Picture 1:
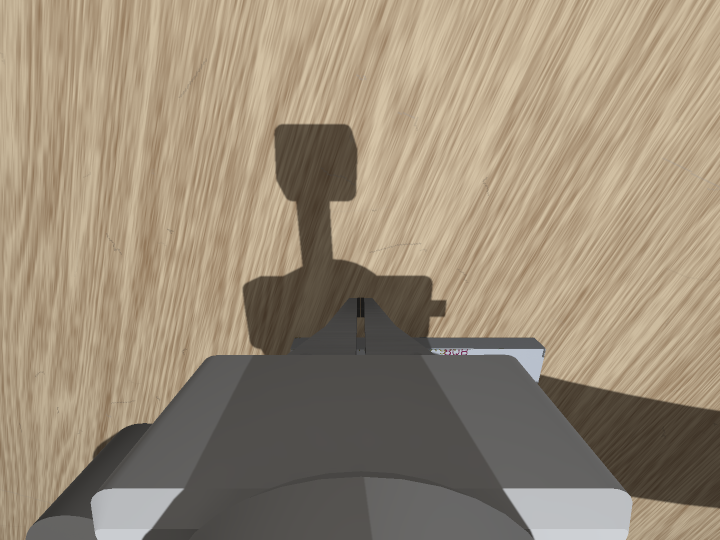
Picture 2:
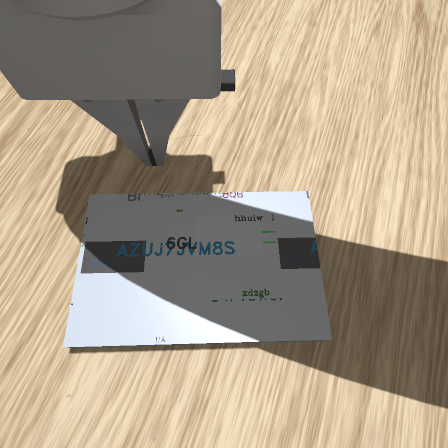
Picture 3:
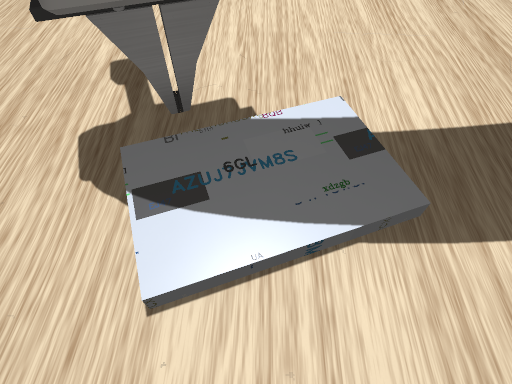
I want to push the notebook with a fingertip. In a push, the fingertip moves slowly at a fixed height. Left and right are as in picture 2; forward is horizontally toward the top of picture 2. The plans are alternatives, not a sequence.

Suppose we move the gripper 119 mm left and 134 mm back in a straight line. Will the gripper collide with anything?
Yes.

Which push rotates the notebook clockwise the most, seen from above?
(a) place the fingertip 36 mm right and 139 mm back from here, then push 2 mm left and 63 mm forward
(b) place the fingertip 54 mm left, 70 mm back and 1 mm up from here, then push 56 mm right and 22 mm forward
(b)

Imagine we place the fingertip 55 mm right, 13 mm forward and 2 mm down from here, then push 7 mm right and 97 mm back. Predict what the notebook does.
It slides, and turns clockwise by about 25° (seen from above).

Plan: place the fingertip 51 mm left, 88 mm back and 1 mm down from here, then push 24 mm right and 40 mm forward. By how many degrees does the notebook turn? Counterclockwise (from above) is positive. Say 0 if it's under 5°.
-17

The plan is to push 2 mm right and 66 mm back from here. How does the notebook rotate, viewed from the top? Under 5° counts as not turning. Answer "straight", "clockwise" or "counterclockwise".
counterclockwise
